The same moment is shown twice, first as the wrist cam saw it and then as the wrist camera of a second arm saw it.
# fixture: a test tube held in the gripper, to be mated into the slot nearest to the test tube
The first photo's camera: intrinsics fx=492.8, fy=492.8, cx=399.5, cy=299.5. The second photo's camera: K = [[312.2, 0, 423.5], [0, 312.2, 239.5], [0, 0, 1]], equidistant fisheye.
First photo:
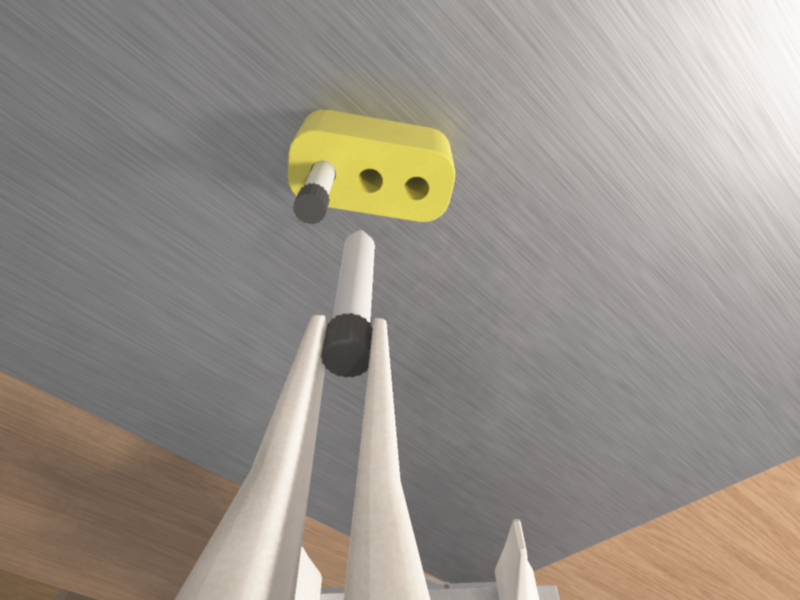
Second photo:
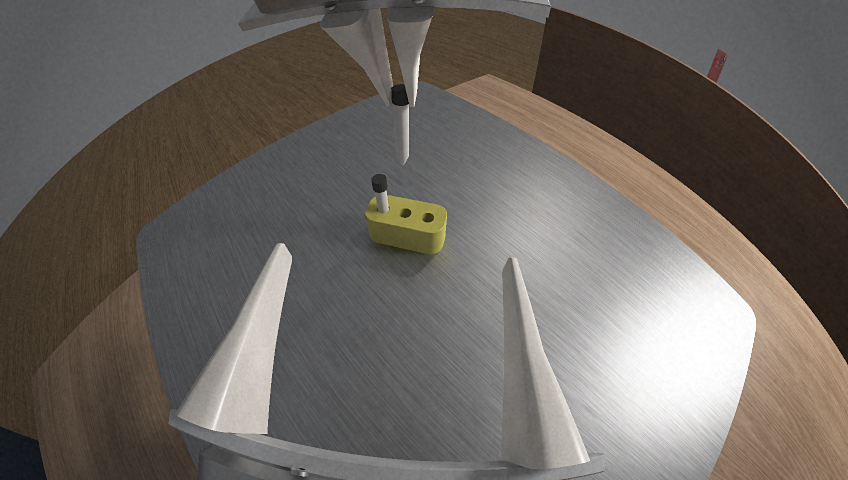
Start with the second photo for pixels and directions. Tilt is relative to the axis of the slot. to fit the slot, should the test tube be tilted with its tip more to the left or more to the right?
right

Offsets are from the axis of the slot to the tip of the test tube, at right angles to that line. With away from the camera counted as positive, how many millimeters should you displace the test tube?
-2.1 mm

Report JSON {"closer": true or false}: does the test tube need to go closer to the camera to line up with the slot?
{"closer": true}

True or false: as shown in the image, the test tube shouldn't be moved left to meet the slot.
False
